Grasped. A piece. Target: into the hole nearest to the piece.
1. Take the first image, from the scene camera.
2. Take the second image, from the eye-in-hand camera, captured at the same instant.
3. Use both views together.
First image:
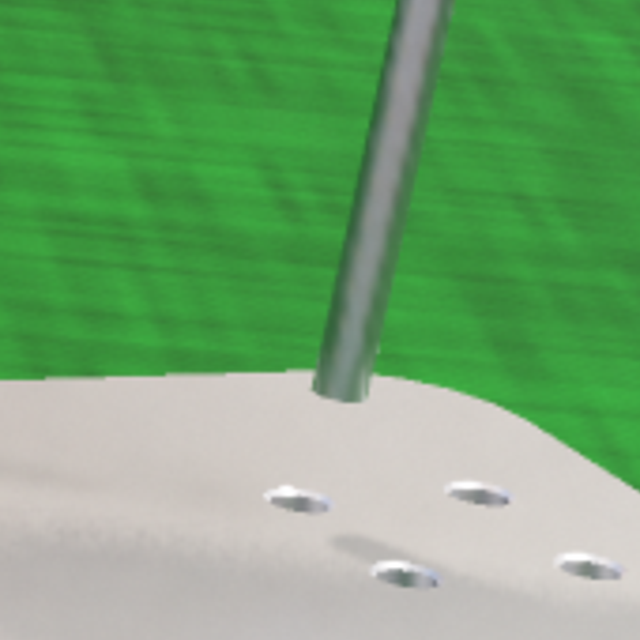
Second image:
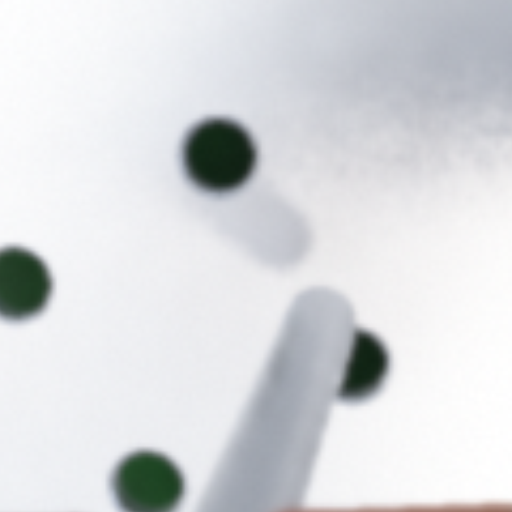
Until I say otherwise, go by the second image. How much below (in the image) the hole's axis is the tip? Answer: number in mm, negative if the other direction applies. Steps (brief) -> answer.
Tip at (320, 321), hole at (352, 365)
Gap along the axis ≈ 11.0 mm
Pushed straight in, it lands at (327, 288)
Its miss has a component of 77.0 px toward the top of the picture
Scale that way ≈ 14.28 px/mm
Offset = 77.0 / 14.28 = 5.4 mm
=> -5.4
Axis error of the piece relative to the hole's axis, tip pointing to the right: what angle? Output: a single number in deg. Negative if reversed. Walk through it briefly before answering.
Tip at (320, 321)
30 mm back along its center line: (254, 497)
If it were straight, that would be at (291, 454)
The difference has a component of 37.7 px to the left
At about 22.35 px/mm, that's 37.7 / 22.35 = 1.7 mm
Its rear end leans asin(1.7 / 30) = 3° that way, so its tip points to the right
=> 3
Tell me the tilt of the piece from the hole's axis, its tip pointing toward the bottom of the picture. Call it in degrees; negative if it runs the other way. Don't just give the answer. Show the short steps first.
Tip at (320, 321)
30 mm back along its center line: (254, 497)
If it were straight, that would be at (291, 454)
The difference has a component of 44.4 px toward the bottom of the picture
At about 21.27 px/mm, that's 44.4 / 21.27 = 2.1 mm
Its rear end leans asin(2.1 / 30) = 4° that way, so its tip points toward the top of the picture
=> -4
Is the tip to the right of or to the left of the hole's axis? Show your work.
Tip at (320, 321), hole at (352, 365)
Gap along the axis ≈ 11.0 mm
Pushed straight in, it lands at (327, 288)
Its miss has a component of 23.9 px to the left
Scale that way ≈ 14.64 px/mm
Offset = 23.9 / 14.64 = 1.6 mm
=> Left
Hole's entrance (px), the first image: (300, 500)
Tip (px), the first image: (339, 394)
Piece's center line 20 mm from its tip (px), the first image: (392, 152)
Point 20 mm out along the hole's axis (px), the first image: (337, 265)
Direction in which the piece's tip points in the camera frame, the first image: [-0.17, 0.95, 0.27]
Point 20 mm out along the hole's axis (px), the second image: (343, 444)
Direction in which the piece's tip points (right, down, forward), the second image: [0.04, -0.11, 0.99]
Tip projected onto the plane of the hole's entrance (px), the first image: (318, 524)
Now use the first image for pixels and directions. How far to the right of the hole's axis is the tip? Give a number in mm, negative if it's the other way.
1.7
